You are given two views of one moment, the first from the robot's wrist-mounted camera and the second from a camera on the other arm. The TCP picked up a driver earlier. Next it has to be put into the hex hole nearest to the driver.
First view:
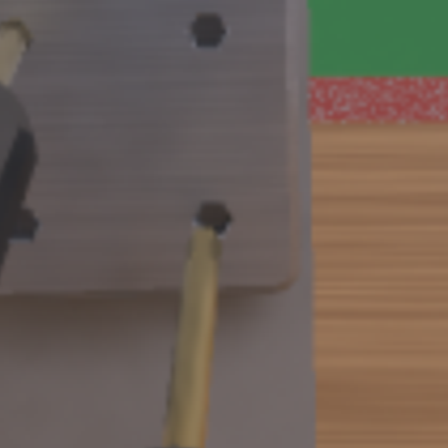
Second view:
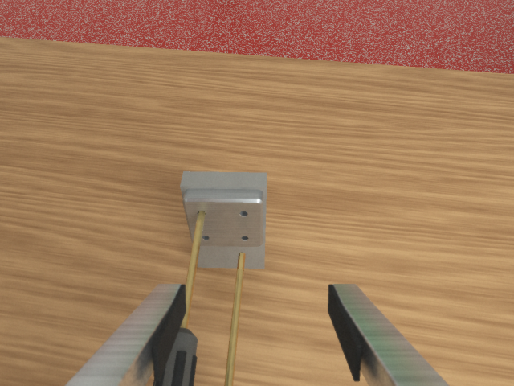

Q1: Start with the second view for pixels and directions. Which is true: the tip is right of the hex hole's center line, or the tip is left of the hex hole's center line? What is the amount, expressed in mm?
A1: left, 1.1 mm
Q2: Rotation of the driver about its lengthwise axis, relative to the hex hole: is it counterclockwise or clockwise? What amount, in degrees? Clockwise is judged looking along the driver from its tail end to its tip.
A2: Hard to tell from this view: somewhere between 21° clockwise and 10° counterclockwise. A closer look or another angle would help.
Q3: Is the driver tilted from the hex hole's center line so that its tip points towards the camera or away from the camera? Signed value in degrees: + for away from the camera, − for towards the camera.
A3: -6
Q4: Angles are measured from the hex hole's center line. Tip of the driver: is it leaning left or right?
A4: Right.
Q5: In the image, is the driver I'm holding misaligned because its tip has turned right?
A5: Yes
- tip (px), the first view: (204, 241)
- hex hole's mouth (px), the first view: (213, 220)
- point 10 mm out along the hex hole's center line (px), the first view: (214, 239)
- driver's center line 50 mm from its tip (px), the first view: (185, 423)
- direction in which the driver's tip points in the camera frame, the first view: [0.07, -0.35, 0.94]
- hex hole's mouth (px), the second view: (244, 238)
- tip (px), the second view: (242, 253)
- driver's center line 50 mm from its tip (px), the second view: (232, 349)
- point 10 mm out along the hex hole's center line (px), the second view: (244, 253)
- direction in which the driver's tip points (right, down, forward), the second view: [0.07, -0.80, 0.60]
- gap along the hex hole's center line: 9.8 mm
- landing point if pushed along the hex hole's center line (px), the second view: (242, 238)
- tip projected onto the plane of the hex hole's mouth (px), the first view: (203, 222)
